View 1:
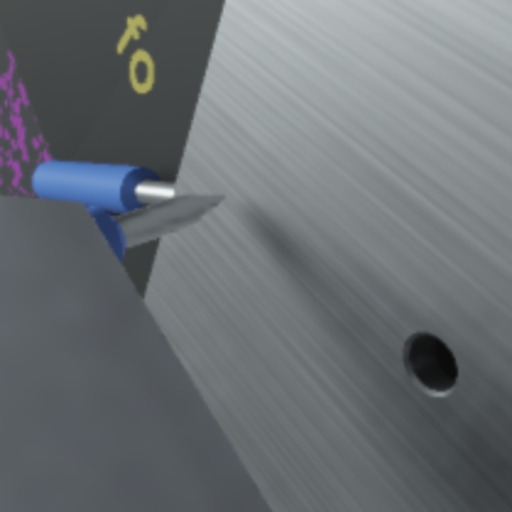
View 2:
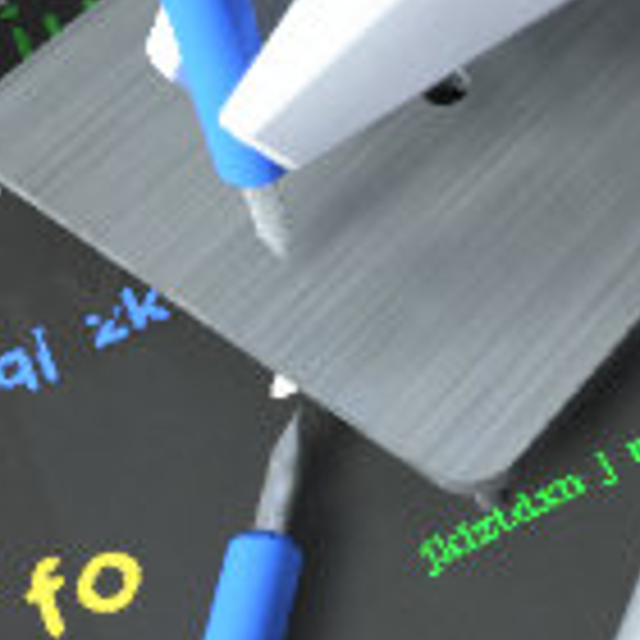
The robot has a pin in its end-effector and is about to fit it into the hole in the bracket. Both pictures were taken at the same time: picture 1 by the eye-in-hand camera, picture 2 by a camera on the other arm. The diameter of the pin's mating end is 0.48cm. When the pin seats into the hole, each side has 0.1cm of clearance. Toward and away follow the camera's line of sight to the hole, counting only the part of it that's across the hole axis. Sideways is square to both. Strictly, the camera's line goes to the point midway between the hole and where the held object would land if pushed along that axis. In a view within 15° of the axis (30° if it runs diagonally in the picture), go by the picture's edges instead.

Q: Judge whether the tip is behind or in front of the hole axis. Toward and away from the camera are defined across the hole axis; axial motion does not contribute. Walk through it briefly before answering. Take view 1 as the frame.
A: View 1: tip at (224, 197), hole at (429, 364)
View 2: tip at (283, 257), hole at (445, 86)
Let g be the gap along the axis, d the offset away from view 1's camera, and s the offset downward in view 1
s ≈ -27.7 mm
In view 1 it looks 16.9 mm out along the axis: 0.72 g + 0.68 d + 0.11 s = 16.9
In view 2 it looks -17.4 mm out along the axis: 0.66 g - 0.75 d - 0.08 s = -17.4
Solving: g = 1.6 mm, d = 27.6 mm
Final answer: Behind
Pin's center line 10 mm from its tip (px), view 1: (171, 215)
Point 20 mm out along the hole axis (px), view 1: (292, 404)
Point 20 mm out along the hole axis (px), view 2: (417, 1)
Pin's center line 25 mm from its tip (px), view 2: (250, 147)
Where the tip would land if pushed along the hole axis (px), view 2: (287, 263)
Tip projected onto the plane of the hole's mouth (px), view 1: (233, 195)
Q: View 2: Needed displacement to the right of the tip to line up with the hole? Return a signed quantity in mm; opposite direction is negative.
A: 32.6
